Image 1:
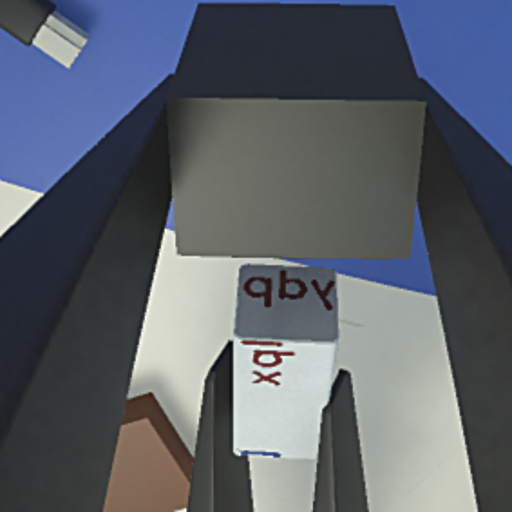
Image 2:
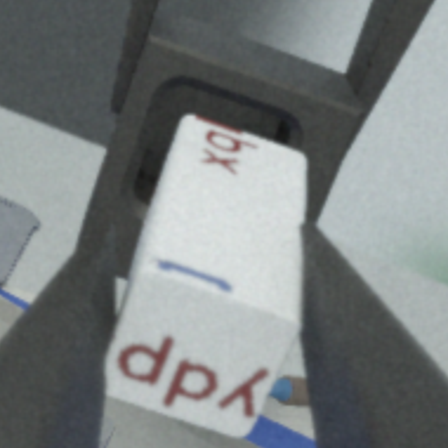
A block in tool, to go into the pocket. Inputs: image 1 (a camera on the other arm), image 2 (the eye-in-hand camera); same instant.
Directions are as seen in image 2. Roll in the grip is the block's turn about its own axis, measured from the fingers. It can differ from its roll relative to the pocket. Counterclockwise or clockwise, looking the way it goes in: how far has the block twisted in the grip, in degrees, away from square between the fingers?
clockwise, 19 degrees
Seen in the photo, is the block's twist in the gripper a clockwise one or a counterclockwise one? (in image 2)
It's a clockwise twist.
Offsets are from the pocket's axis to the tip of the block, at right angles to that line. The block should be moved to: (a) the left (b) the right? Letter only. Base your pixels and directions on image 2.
a
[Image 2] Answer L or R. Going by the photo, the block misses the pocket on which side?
R
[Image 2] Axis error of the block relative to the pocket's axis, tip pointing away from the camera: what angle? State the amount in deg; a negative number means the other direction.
-8
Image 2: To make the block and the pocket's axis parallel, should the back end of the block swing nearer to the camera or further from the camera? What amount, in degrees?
nearer, 8 degrees
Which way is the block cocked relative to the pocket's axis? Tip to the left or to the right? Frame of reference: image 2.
right
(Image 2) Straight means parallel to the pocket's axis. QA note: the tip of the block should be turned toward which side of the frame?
Left
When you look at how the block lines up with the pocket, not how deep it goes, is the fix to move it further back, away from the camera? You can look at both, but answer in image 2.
Yes
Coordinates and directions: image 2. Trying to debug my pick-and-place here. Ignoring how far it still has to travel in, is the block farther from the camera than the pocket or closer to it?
Closer
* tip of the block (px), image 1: (287, 301)
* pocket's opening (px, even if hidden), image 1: (283, 203)
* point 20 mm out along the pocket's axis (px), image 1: (282, 294)
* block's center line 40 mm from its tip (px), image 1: (277, 420)
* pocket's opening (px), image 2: (211, 165)
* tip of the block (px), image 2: (225, 188)
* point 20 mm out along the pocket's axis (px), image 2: (212, 208)
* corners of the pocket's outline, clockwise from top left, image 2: (170, 83), (296, 127), (250, 243), (127, 202)
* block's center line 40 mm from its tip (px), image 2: (196, 354)
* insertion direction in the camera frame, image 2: [0.01, -0.37, 0.93]
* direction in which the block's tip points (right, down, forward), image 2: [0.10, -0.49, 0.86]
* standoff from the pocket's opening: 19.0 mm
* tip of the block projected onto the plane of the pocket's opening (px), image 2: (223, 148)
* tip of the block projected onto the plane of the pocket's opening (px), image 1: (288, 213)
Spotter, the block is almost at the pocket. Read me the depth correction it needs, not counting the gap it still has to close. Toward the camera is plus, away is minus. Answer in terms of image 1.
-3.2 mm
